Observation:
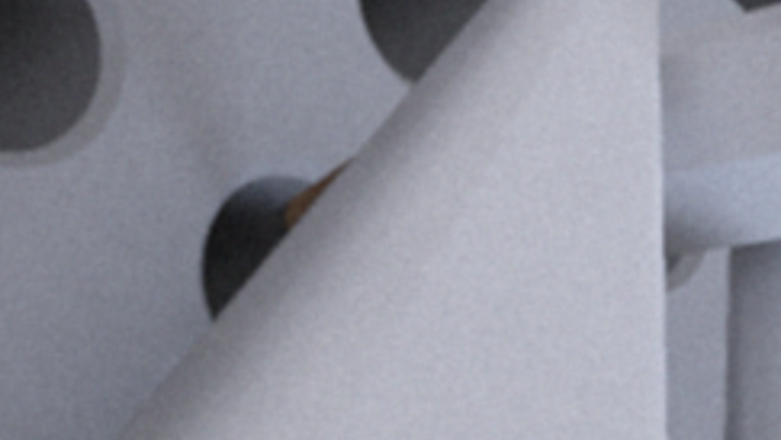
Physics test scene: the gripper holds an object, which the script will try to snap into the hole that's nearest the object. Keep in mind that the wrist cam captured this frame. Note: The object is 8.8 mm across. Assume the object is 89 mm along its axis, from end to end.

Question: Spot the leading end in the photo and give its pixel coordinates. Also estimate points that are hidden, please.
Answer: (262, 229)
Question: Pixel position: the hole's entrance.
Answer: (296, 272)
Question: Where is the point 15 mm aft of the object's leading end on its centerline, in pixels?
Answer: (475, 184)
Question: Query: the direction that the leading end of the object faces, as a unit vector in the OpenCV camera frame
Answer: [-0.73, 0.19, 0.65]
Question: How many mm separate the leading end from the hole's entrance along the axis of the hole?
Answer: 1.4 mm
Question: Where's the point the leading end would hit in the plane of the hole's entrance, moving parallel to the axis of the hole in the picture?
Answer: (245, 233)
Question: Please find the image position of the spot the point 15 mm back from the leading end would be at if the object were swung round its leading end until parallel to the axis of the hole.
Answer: (475, 184)
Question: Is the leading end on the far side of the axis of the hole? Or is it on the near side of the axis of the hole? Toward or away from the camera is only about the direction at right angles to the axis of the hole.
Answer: near side
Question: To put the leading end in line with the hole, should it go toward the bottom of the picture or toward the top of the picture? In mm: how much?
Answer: 2.3 mm down
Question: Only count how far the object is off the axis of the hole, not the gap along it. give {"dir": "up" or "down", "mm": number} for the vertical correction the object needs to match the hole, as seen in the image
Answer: {"dir": "down", "mm": 2.3}
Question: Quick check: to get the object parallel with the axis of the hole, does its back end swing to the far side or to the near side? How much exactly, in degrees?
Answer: 0 degrees
